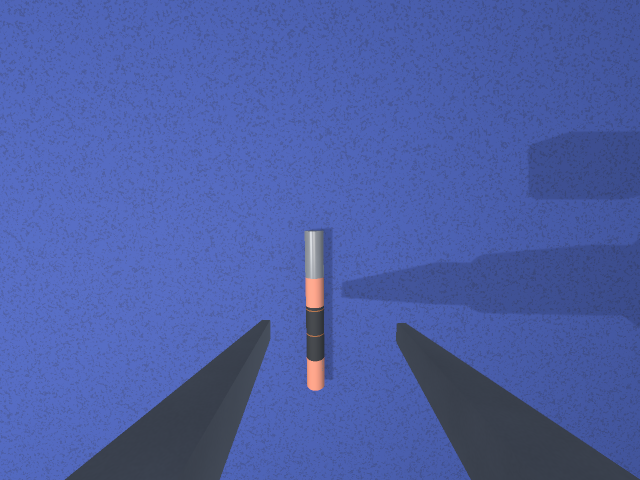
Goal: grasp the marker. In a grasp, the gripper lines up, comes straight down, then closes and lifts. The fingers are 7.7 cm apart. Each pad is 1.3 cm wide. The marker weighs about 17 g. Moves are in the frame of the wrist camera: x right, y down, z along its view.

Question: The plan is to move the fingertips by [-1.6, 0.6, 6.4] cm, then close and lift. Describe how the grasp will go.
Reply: It's held firmly, and lifts cleanly.
